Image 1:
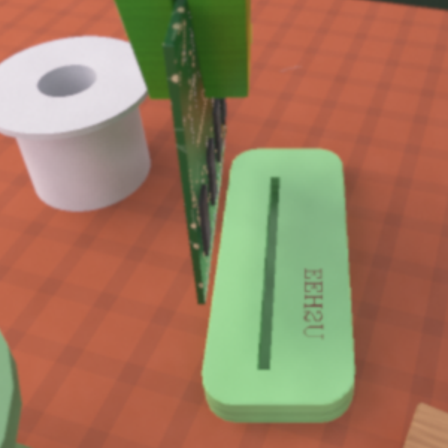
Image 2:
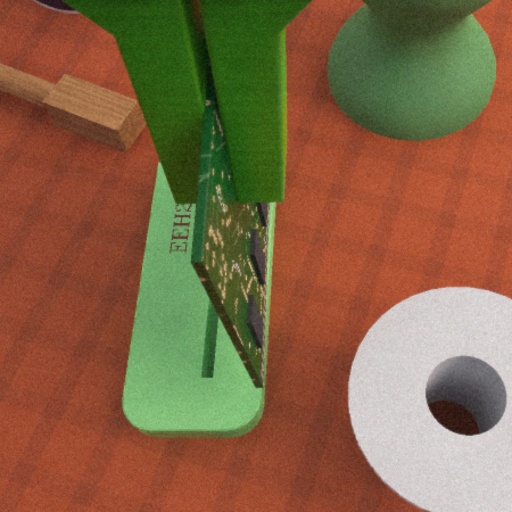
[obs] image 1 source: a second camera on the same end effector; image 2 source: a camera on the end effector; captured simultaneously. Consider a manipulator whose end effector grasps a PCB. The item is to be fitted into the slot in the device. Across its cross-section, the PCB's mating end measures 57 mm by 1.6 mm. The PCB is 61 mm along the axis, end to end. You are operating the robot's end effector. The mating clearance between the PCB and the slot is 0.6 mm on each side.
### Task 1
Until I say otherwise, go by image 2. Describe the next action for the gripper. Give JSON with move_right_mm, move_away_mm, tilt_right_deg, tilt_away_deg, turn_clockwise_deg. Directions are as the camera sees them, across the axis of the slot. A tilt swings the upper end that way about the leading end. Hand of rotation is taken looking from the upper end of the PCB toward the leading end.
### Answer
{"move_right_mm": -10.1, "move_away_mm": 10.4, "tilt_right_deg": 2, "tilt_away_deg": 0, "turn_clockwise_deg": 1}
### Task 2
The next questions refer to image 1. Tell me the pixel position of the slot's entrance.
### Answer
(270, 259)
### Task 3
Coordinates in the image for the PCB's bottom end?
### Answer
(214, 204)
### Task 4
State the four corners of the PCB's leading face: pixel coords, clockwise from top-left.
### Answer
(220, 131), (226, 131), (206, 301), (198, 301)
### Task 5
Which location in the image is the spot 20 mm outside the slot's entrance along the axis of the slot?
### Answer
(266, 199)
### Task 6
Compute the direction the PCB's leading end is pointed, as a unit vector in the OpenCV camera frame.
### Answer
[-0.02, 0.78, 0.62]
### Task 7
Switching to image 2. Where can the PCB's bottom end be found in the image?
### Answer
(264, 265)
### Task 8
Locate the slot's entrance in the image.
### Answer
(218, 263)
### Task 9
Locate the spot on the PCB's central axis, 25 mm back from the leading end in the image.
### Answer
(246, 210)
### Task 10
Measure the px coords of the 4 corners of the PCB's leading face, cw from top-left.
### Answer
(264, 164), (271, 164), (263, 384), (256, 384)
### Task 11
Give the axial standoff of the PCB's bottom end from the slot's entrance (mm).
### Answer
11.9
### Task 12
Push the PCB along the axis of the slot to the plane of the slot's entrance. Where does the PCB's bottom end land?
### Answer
(269, 287)
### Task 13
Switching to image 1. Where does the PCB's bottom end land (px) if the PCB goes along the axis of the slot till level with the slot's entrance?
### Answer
(219, 238)
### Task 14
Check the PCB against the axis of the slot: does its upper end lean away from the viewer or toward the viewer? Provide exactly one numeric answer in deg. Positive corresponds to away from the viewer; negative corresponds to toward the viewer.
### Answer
0
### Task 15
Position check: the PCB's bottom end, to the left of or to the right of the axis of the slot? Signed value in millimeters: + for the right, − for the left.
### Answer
-11.8
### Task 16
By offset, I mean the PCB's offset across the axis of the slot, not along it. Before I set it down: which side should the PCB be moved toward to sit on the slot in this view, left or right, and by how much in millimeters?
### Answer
Right, 11.8 millimeters
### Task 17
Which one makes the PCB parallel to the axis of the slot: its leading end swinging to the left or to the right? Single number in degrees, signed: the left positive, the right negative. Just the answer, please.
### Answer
-2
